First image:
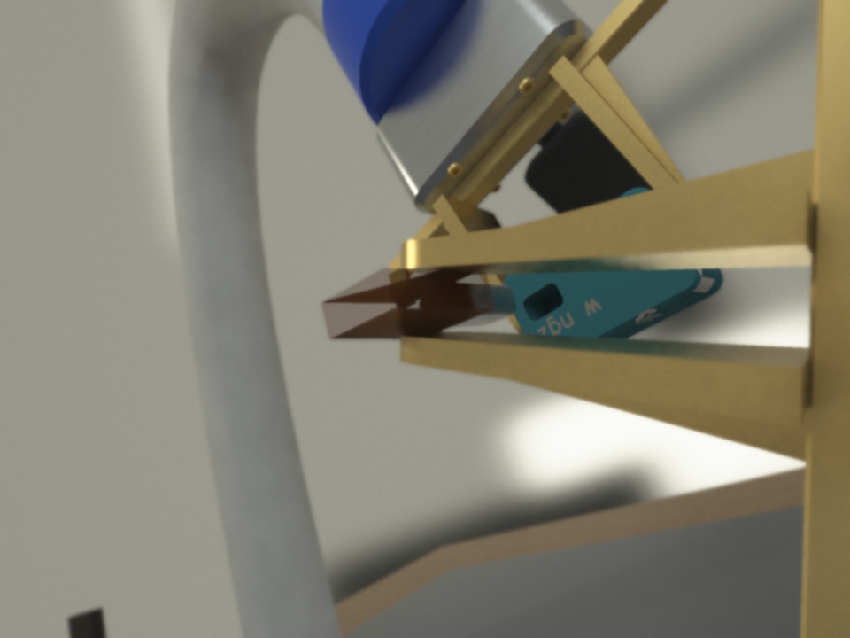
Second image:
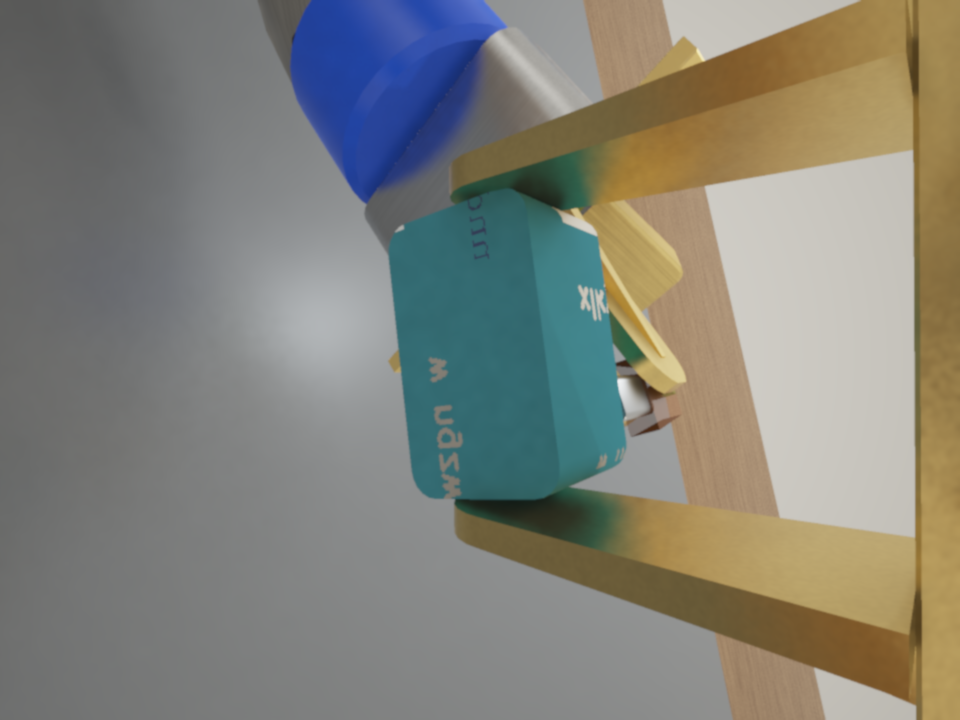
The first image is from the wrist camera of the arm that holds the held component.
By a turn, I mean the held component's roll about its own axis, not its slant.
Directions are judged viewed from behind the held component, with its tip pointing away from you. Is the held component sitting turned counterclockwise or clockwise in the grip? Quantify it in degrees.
Counterclockwise, 20 deg
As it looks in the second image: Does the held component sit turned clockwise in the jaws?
Yes
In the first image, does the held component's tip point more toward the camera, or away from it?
Away
